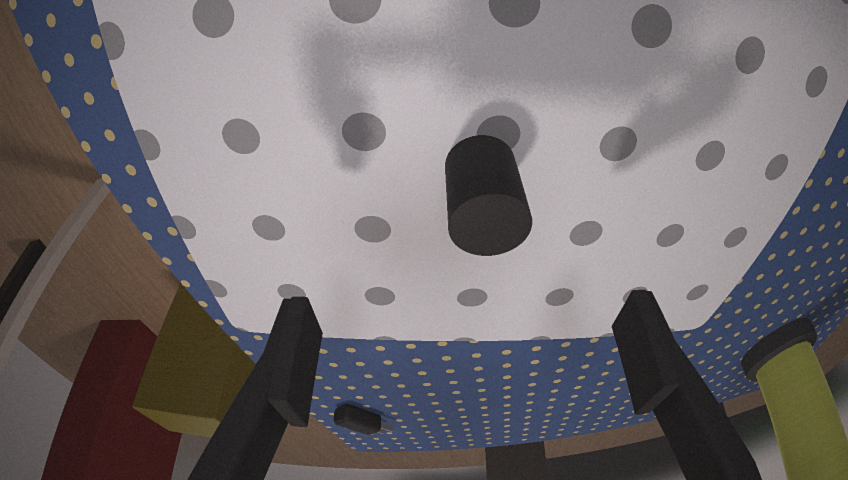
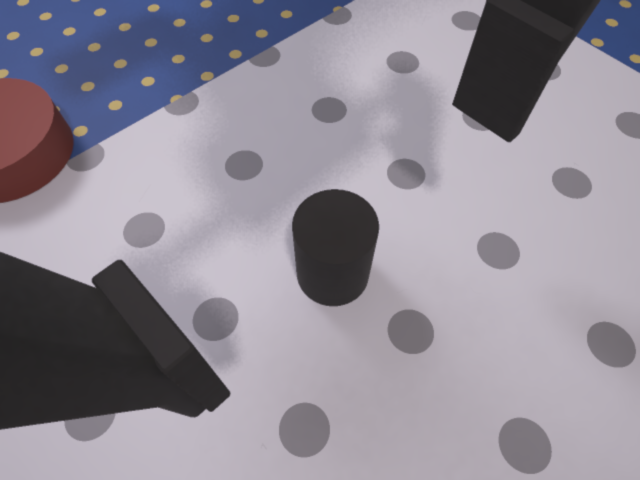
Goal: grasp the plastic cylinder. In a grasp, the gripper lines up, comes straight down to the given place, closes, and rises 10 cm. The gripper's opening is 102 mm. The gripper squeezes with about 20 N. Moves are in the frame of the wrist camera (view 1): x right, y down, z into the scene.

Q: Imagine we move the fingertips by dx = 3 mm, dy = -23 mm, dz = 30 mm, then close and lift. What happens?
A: It slips out as the fingers close.

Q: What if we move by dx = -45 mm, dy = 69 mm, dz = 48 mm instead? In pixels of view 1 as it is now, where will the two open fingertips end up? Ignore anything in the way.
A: (263, 427) and (471, 436)

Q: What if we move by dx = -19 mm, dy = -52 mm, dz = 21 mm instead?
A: (284, 169) and (551, 164)

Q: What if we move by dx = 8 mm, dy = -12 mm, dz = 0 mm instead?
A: (338, 279) and (640, 273)

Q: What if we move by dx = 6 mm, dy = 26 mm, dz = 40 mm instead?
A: (356, 357) and (587, 351)
